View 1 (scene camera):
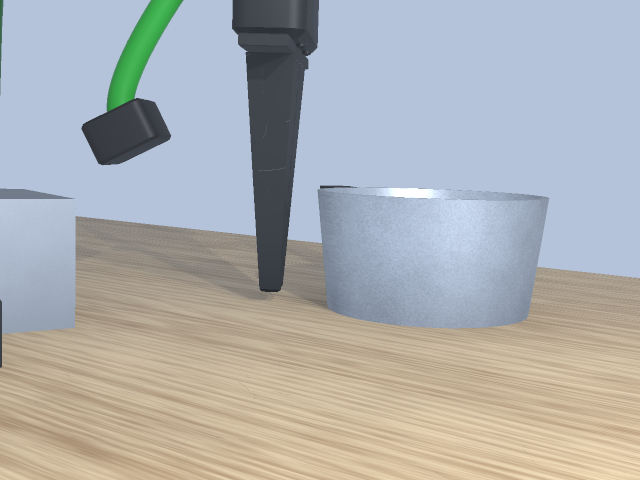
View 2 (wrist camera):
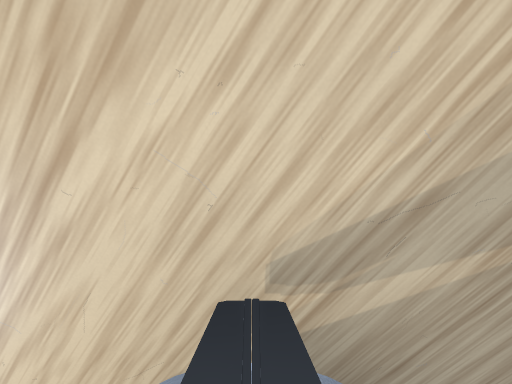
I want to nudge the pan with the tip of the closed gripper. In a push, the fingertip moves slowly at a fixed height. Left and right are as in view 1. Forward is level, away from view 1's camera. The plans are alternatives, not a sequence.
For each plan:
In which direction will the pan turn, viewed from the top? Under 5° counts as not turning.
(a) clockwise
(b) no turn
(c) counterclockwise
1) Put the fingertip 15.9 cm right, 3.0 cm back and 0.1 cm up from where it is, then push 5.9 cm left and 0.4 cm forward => a
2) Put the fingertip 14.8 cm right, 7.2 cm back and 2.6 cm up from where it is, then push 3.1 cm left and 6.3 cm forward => c
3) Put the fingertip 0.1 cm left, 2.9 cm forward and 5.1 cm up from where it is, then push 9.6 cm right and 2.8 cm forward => a
